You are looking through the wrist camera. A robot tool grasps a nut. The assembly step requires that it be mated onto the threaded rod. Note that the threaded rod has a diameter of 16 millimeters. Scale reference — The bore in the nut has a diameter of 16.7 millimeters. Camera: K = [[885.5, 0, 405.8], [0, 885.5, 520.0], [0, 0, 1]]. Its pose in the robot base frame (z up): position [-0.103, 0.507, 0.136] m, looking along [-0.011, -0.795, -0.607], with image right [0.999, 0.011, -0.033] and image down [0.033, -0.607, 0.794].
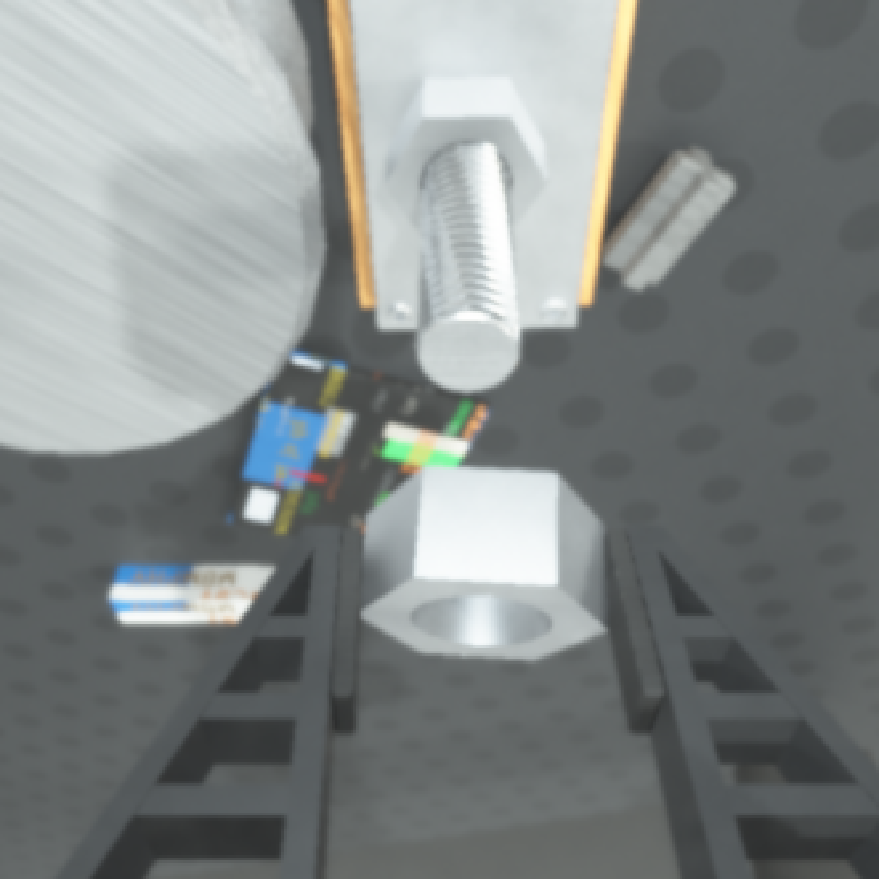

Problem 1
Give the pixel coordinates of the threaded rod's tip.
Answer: (468, 356)
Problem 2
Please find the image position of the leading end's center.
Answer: (485, 519)
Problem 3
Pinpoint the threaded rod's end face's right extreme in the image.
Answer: (516, 354)
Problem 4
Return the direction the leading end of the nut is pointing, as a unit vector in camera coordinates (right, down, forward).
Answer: [0.08, -0.89, 0.44]
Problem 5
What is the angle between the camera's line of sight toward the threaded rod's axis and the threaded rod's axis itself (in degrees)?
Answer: 42.1°
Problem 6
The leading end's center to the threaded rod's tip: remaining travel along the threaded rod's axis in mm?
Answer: 33.3 mm
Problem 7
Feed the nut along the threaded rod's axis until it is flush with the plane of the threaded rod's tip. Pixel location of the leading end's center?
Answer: (480, 339)
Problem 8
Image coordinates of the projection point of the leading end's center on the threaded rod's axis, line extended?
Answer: (470, 534)
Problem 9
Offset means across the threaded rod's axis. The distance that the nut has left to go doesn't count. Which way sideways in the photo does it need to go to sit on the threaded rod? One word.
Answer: left
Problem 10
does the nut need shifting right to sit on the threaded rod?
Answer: no
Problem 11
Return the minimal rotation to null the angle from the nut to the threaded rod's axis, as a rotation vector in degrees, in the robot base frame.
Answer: [-11, 3, 0]
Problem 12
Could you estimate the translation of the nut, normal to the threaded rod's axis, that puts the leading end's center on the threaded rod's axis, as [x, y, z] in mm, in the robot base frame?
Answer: [-1.6, -3.3, 0.0]
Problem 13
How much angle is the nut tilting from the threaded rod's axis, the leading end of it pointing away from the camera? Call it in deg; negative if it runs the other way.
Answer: -10.8
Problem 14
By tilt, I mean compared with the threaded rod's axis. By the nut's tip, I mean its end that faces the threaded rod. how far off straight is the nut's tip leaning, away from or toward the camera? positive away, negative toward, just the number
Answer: -10.8°
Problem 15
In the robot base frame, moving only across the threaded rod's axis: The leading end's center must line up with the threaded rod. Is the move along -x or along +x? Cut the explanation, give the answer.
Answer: -x
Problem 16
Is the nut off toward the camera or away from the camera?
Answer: toward the camera
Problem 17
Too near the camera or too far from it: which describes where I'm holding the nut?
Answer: Too near the camera.
